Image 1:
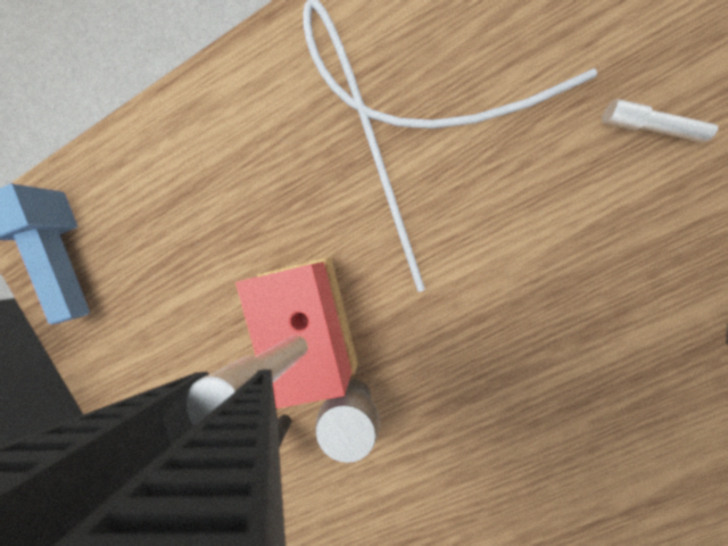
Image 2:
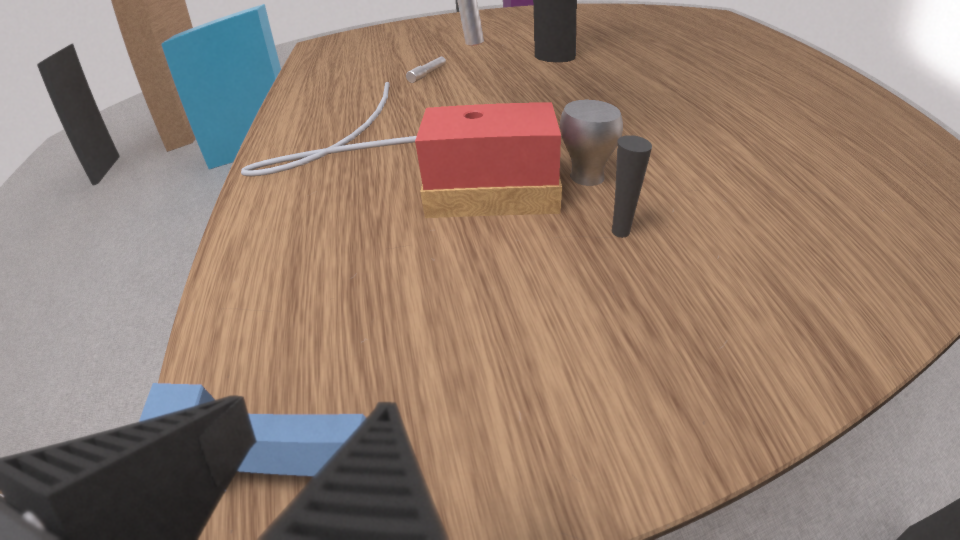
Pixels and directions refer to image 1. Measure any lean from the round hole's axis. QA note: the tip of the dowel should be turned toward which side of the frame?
Left

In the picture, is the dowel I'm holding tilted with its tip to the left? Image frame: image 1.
No

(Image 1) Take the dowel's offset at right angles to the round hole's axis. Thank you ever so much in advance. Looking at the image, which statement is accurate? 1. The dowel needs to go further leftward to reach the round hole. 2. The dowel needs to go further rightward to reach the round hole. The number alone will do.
1

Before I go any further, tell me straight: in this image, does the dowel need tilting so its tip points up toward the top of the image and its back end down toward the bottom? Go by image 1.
Yes
